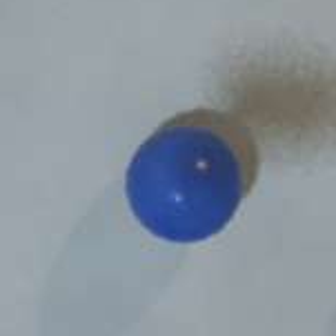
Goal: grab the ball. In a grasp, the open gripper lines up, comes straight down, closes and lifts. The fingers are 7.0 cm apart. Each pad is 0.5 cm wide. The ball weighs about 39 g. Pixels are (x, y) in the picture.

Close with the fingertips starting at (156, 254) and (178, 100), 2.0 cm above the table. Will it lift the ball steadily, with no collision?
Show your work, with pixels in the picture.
Way in: clear.
The fingers overlap it by 2.9 cm from their tips.
Width at the pads: 4.8 cm
Once gripped, the pads press on it about 10° from head-on.
Weight: about 39 g
Center of mass: (184, 184), 0.7 cm horizontally from the middle of where it's gripped
The pads can hold that.
Answer: Yes
